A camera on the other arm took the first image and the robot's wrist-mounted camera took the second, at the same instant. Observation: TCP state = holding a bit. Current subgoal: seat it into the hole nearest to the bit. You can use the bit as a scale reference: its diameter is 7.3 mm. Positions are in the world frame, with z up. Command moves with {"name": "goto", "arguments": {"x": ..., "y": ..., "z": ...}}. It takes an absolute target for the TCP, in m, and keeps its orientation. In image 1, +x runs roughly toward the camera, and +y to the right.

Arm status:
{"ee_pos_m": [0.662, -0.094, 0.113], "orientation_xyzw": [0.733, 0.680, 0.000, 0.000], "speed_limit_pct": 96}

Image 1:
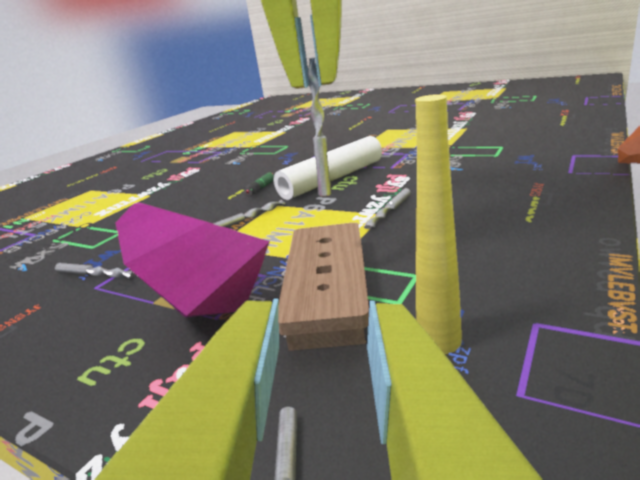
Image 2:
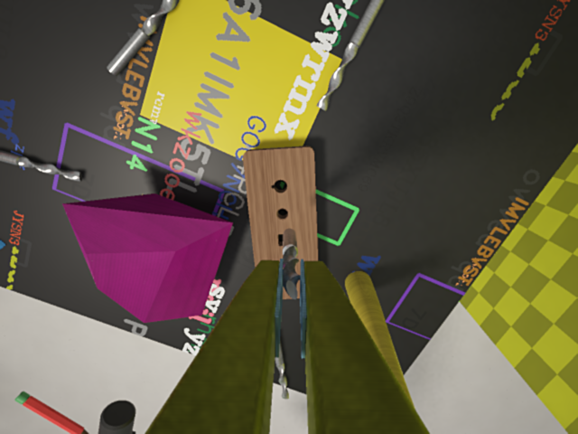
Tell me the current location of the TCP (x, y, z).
[0.662, -0.094, 0.113]
